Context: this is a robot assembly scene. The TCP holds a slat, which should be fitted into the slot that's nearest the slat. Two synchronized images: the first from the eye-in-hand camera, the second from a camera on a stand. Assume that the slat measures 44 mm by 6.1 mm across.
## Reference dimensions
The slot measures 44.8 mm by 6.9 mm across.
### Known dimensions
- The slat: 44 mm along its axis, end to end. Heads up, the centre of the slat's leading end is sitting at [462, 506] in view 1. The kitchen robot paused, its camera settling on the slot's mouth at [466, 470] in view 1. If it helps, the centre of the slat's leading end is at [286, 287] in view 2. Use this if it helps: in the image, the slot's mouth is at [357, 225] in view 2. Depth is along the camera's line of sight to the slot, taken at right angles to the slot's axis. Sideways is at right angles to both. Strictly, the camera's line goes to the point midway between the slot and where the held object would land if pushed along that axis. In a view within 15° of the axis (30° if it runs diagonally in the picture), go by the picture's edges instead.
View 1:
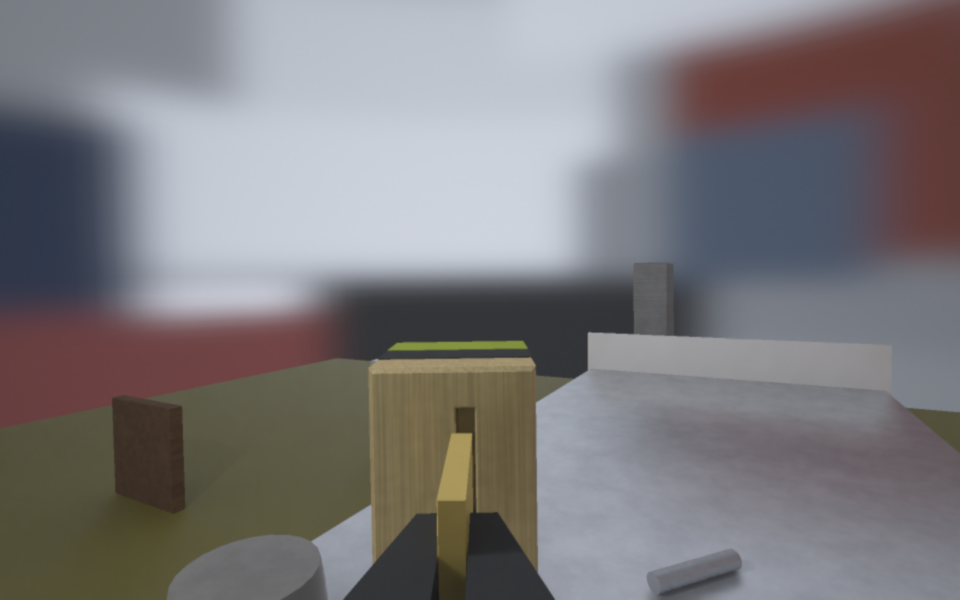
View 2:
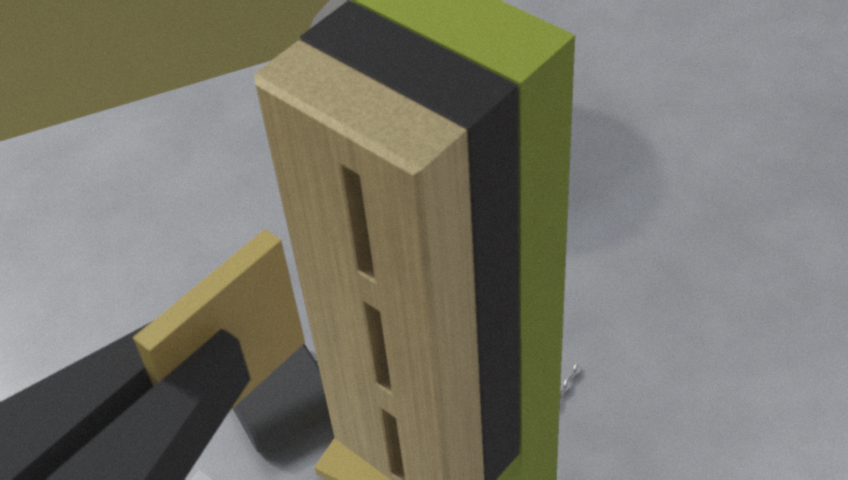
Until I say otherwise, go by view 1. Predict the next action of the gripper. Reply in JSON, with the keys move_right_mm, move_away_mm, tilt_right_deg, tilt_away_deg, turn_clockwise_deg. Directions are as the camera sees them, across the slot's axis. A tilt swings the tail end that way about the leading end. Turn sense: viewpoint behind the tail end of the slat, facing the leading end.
{"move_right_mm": 0.0, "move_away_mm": 0.4, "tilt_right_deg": 0, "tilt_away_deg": 0, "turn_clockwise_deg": 0}
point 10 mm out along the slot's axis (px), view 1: [465, 482]
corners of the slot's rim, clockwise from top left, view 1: [455, 408], [474, 408], [476, 532], [457, 532]
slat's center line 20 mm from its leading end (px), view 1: [459, 542]
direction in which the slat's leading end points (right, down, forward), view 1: [0.01, -0.03, 1.00]
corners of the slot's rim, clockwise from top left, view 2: [339, 164], [358, 175], [374, 282], [357, 270]
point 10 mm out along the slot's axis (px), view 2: [333, 247]
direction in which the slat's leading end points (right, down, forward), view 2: [0.65, -0.60, 0.46]
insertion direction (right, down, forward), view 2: [0.65, -0.60, 0.47]
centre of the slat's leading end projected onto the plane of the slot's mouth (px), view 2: [357, 225]
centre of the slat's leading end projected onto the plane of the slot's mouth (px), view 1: [466, 469]
